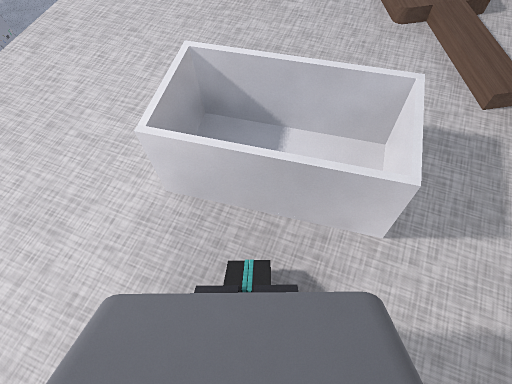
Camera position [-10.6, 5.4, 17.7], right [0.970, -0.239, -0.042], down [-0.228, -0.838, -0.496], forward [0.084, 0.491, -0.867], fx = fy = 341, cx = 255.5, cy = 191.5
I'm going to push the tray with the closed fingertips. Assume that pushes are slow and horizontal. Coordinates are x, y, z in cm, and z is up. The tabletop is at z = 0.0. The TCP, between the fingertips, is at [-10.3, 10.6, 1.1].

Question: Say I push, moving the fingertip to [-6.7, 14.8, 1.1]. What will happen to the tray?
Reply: It slides, and turns counterclockwise by about 15° (seen from above).

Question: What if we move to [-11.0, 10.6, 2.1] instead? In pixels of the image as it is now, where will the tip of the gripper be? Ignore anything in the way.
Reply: [234, 266]

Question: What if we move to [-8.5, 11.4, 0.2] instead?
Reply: [280, 250]

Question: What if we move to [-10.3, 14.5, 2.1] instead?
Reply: [231, 192]

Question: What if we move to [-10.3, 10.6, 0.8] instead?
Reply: [250, 270]
